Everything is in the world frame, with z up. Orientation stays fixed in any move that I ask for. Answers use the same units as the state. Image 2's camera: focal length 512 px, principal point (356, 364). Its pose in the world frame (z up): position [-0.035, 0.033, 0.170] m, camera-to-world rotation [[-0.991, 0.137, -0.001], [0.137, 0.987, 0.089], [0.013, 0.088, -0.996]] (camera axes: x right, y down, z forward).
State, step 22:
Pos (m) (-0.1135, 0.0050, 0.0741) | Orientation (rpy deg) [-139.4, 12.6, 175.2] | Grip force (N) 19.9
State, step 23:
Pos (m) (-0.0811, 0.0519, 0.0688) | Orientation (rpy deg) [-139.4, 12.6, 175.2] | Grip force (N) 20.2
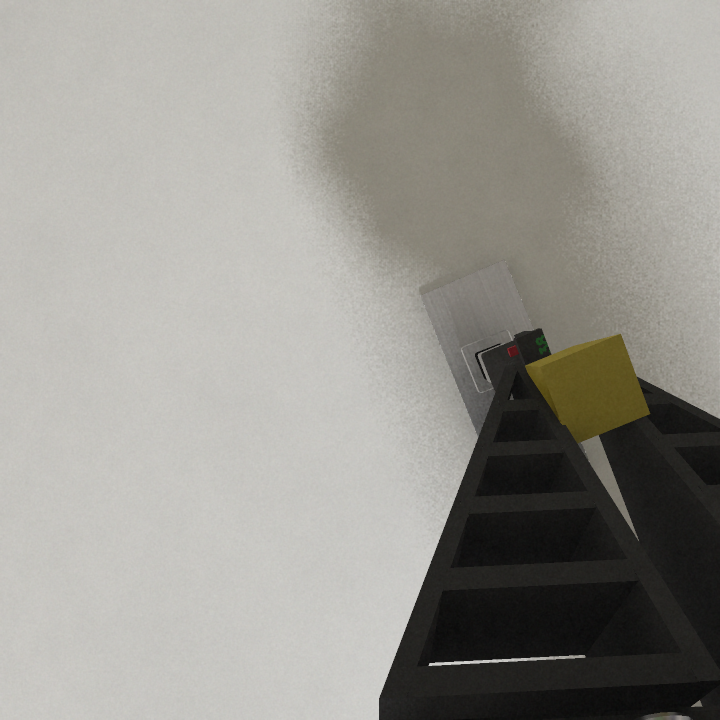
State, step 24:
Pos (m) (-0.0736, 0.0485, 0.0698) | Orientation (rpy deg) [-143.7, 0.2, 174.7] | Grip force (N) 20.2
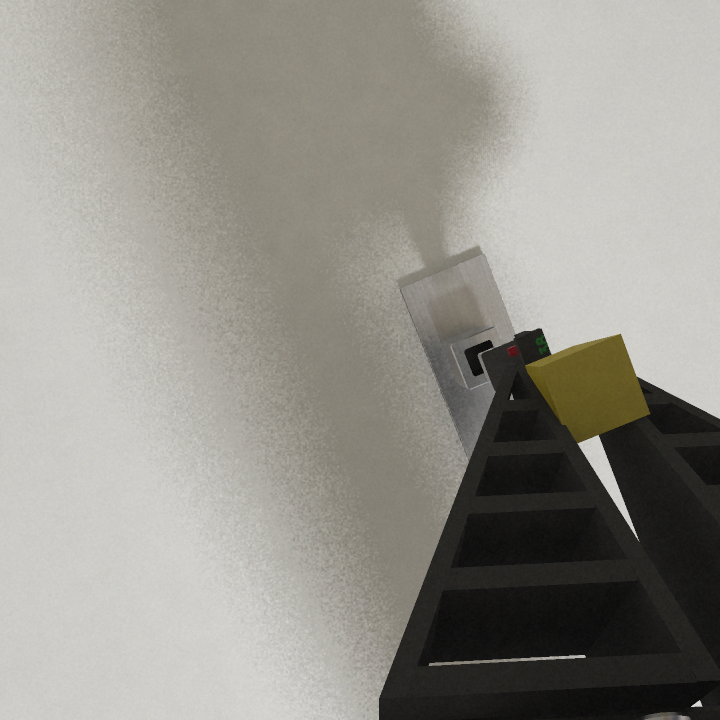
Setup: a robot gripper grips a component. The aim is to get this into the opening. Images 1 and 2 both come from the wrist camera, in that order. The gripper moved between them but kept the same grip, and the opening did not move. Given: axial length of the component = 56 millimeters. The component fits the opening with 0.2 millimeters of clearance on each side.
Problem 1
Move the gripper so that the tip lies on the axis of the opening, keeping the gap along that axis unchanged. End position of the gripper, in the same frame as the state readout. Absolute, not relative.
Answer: (-0.0736, 0.0485, 0.0698)
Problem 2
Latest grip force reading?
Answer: 20.2 N
